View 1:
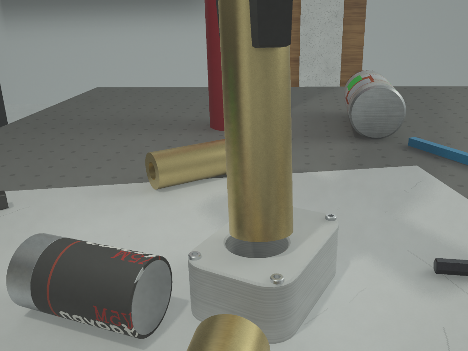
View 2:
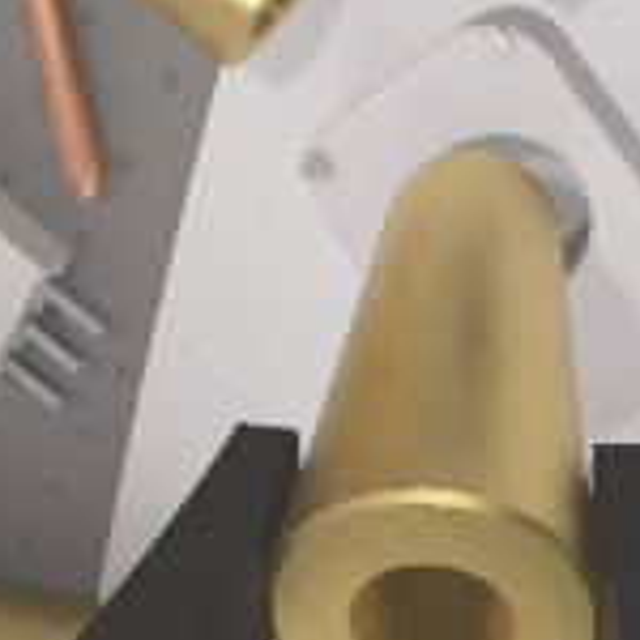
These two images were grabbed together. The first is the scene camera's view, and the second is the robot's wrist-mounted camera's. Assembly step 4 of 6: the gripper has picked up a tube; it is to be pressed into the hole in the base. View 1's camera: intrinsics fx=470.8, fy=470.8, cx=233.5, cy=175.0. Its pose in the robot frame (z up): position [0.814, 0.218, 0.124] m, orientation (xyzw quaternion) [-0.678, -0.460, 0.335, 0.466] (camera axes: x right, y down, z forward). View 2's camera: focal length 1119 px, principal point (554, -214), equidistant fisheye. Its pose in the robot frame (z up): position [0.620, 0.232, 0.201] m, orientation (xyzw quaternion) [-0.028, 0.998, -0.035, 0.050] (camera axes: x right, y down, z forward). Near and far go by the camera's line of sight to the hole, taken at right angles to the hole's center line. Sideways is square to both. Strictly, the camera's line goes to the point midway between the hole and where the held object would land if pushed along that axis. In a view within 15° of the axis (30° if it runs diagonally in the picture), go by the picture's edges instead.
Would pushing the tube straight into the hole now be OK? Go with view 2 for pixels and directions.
No. Tilt the tube's back end 8 degrees left, pivoting on its tip. Move the tube 3.7 mm right and 1.8 mm towards the camera. Then push it straight in.
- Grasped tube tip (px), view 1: (261, 230)
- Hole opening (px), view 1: (256, 241)
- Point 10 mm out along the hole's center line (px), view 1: (256, 220)
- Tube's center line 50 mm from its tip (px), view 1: (257, 114)
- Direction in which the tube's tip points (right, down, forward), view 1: [0.04, 0.98, 0.21]
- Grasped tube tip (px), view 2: (472, 231)
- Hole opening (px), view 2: (504, 219)
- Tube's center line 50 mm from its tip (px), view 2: (457, 378)
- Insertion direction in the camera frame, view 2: [0.10, 0.07, 0.99]
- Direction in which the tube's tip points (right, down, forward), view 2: [-0.03, 0.04, 1.00]
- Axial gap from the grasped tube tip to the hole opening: 7.0 mm
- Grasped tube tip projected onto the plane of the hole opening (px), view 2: (479, 218)
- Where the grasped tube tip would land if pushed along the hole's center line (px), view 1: (261, 245)
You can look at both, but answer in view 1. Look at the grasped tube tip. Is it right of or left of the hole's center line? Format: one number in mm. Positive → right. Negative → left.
1.9
